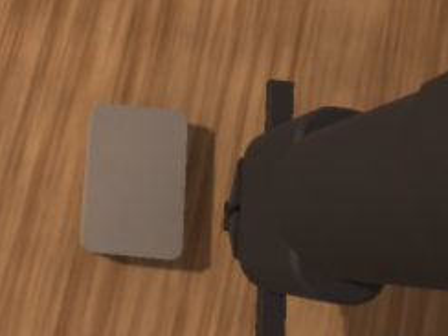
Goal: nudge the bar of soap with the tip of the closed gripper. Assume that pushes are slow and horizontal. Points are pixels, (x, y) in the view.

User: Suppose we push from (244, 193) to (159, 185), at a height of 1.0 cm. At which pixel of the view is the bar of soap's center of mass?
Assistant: (132, 181)

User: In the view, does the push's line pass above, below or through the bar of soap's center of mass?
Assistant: Through it

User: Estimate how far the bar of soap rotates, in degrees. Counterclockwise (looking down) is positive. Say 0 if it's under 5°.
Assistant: 0
